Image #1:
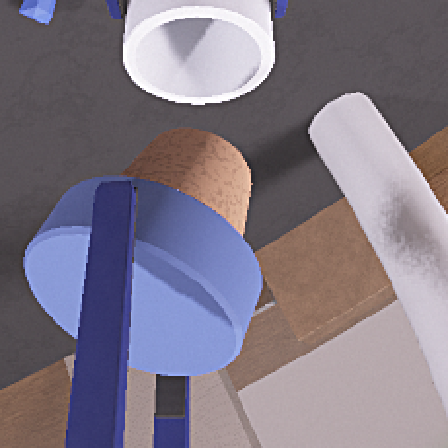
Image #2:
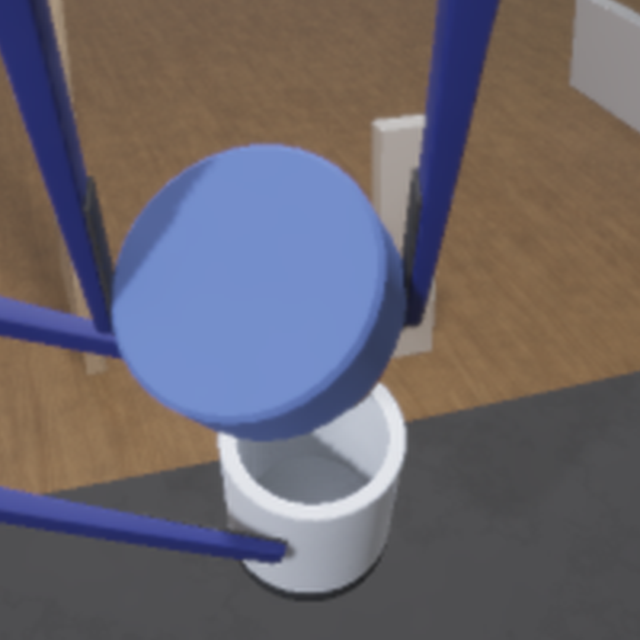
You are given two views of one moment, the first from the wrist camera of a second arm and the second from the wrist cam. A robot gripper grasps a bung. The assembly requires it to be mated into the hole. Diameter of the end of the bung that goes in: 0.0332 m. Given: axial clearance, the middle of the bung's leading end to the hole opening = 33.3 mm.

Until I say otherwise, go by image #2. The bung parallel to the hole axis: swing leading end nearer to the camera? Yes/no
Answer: yes
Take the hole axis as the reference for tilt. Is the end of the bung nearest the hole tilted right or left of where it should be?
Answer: right
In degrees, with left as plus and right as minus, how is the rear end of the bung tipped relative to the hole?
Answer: +18°
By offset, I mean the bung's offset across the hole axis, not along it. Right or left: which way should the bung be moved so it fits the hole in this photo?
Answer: left
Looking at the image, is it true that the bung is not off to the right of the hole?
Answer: No
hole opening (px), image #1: (198, 60)
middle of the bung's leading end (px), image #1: (198, 171)
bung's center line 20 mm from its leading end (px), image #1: (169, 230)
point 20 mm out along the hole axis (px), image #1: (198, 122)
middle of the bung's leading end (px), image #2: (322, 351)
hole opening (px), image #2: (312, 434)
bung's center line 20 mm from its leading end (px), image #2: (288, 321)
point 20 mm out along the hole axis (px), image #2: (313, 387)
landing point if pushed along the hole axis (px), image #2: (318, 435)
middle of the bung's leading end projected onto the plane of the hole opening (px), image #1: (198, 63)
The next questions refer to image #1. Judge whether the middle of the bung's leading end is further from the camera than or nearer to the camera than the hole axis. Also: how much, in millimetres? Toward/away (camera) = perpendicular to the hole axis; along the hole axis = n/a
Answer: 1.4 mm further
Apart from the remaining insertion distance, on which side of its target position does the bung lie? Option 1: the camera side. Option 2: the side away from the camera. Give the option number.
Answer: 2
